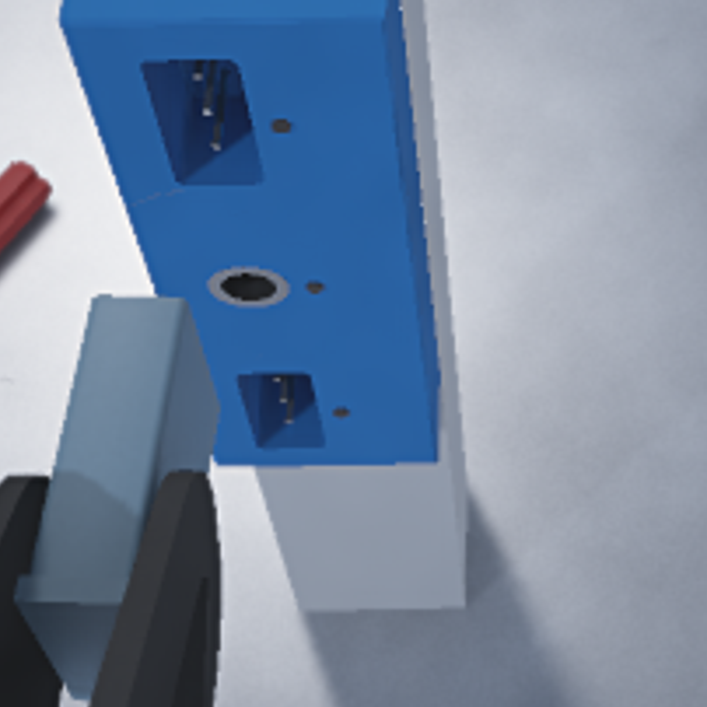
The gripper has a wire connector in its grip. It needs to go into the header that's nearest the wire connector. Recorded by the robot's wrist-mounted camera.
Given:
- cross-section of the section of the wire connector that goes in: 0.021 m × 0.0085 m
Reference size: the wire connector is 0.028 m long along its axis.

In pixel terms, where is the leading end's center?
[159, 353]

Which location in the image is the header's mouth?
[205, 125]

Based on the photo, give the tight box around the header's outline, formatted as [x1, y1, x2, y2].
[138, 59, 266, 185]

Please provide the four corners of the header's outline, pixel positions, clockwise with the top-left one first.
[138, 60], [237, 59], [266, 184], [176, 185]

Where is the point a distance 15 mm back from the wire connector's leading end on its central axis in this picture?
[128, 508]

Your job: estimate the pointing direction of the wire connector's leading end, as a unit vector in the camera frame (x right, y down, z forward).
[0.03, -0.78, 0.63]

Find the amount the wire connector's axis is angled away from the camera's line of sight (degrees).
62

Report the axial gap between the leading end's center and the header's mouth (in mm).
23.4

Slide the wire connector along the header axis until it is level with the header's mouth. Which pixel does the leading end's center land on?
[186, 139]

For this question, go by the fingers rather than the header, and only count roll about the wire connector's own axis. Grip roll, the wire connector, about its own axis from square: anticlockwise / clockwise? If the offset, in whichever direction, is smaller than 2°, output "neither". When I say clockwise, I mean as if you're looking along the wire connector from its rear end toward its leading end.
neither

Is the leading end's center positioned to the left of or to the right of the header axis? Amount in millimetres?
1.7 mm left

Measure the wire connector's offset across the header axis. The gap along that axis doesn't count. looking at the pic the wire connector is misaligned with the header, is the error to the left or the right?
to the left

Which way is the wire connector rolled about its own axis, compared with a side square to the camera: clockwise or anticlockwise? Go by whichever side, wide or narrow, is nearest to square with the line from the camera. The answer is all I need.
Anticlockwise

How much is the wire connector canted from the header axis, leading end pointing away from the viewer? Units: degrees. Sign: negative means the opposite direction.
1

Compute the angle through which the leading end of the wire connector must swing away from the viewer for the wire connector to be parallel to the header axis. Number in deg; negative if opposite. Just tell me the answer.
-1

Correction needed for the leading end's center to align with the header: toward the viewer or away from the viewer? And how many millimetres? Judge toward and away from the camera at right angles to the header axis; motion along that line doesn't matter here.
2.8 mm toward

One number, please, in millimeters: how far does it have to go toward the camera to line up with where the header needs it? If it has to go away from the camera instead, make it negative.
+2.8 mm

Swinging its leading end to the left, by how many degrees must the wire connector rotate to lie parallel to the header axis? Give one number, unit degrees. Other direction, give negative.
3

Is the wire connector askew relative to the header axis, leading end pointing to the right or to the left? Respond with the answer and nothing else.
Right
